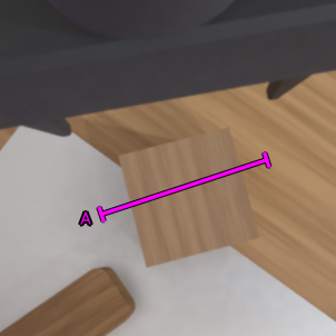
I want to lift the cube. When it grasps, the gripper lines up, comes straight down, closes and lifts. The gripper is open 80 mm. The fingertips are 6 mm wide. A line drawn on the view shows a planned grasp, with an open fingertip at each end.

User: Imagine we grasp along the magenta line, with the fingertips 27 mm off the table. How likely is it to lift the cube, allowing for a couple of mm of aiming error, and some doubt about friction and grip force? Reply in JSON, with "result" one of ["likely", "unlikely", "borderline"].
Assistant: {"result": "likely"}
